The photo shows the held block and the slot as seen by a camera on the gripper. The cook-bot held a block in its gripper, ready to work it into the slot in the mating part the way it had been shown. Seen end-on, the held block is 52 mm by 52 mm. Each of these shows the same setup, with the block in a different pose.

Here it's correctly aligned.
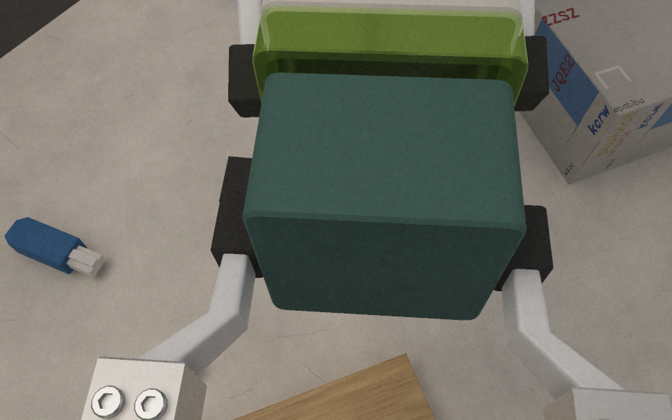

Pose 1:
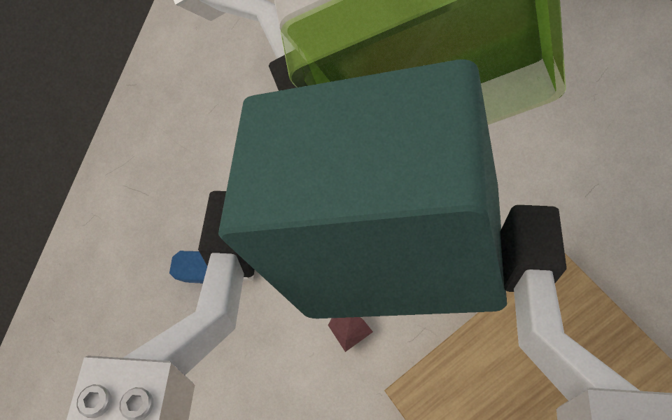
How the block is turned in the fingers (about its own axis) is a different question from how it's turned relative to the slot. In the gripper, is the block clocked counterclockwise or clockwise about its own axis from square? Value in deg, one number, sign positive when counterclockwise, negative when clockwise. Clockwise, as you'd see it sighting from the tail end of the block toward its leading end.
17

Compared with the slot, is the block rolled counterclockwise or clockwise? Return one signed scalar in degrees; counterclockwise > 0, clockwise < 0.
-5

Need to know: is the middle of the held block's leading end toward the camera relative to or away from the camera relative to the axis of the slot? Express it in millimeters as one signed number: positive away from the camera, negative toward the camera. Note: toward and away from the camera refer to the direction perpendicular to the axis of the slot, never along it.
1.9

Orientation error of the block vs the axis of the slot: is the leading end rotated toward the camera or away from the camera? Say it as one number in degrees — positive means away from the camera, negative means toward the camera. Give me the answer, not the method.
11

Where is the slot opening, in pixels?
(441, 87)

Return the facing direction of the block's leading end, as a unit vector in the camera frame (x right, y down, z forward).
[0.07, -0.87, 0.48]

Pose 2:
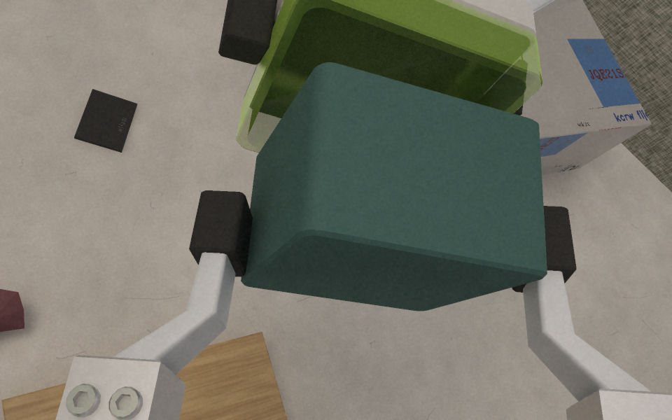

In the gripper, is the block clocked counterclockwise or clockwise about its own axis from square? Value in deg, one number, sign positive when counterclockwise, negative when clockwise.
-24

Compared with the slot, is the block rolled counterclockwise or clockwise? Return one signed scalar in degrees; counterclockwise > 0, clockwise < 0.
0

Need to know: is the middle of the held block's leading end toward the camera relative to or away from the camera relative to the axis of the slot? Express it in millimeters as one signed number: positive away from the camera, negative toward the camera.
1.0

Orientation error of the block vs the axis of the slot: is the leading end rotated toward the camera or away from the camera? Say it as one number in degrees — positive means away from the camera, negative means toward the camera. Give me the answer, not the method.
-9

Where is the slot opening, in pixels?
(374, 116)

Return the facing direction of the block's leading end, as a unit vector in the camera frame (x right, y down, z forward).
[0.07, -0.94, 0.34]

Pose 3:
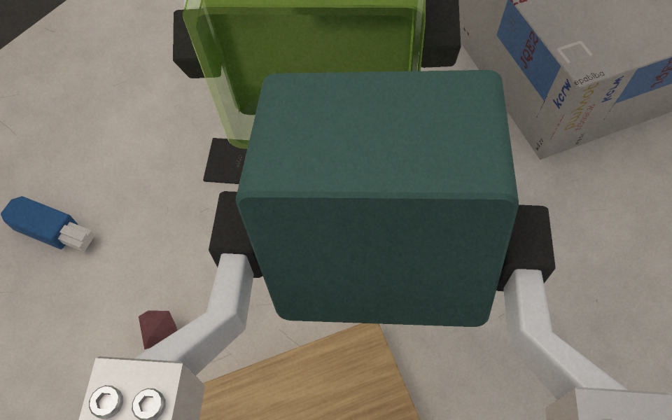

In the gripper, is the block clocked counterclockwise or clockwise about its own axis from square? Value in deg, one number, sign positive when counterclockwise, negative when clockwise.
4

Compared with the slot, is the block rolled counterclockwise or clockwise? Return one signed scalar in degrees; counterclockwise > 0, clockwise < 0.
2

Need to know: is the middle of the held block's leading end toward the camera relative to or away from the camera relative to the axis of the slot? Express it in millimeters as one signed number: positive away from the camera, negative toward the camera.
-4.2

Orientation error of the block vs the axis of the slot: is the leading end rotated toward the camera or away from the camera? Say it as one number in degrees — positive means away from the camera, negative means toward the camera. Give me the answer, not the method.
8

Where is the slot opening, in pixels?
(311, 90)

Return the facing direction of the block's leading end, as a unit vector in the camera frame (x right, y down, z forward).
[0.08, -0.80, 0.60]
